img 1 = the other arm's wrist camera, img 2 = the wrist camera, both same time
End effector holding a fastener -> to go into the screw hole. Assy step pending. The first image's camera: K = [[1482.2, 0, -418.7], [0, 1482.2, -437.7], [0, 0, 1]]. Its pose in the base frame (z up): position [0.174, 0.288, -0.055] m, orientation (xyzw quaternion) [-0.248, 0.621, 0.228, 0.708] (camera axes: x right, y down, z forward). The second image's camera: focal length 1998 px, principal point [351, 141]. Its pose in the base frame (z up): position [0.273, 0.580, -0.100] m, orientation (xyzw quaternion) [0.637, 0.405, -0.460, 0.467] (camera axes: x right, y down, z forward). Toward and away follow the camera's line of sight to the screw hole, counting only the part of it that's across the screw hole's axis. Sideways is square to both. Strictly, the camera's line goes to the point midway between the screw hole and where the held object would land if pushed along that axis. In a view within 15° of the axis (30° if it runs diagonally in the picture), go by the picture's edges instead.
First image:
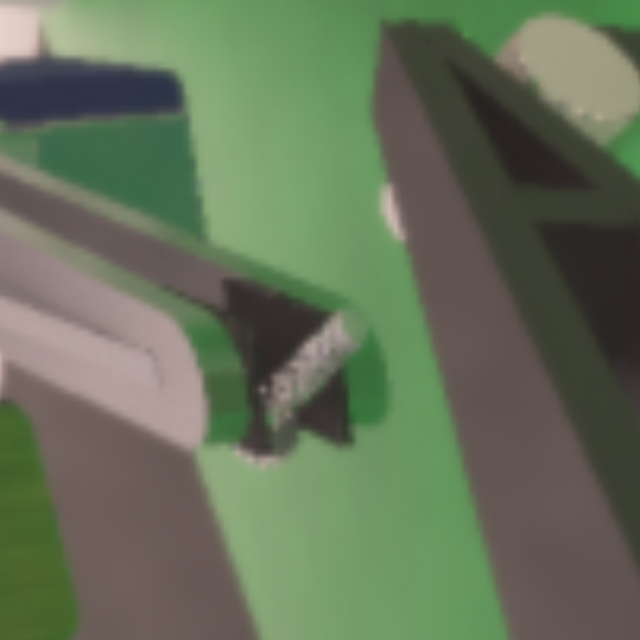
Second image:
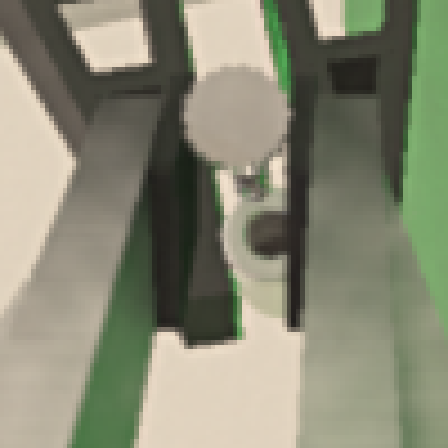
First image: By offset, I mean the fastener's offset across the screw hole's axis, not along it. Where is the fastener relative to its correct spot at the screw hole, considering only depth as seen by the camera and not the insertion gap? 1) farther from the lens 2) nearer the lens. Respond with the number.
2
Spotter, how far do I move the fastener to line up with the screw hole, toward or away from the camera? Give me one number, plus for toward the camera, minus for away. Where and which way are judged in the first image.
-1.2 mm
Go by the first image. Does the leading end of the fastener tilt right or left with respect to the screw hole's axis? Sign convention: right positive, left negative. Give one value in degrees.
0
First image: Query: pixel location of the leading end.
[352, 323]
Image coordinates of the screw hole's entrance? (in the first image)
[434, 223]
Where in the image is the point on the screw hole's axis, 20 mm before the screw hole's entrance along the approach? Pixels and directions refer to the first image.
[337, 327]
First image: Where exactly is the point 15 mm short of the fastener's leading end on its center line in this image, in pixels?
[289, 391]
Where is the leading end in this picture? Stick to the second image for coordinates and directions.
[253, 184]
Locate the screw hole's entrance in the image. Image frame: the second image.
[271, 233]
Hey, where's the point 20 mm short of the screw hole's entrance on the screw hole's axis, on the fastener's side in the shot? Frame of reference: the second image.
[261, 189]
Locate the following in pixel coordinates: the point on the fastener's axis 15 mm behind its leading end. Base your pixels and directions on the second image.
[243, 144]
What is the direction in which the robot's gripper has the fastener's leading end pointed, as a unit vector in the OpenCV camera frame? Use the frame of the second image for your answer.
[0.00, 0.21, 0.98]
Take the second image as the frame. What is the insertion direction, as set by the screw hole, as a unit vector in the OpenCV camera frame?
[0.00, 0.21, 0.98]
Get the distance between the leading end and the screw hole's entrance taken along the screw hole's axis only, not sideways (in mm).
16.4
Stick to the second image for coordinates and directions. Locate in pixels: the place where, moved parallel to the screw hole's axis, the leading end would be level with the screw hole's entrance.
[262, 221]
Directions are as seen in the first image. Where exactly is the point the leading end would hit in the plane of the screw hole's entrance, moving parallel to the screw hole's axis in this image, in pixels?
[433, 237]
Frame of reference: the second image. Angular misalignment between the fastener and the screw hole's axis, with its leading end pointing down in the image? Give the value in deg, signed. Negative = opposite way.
0
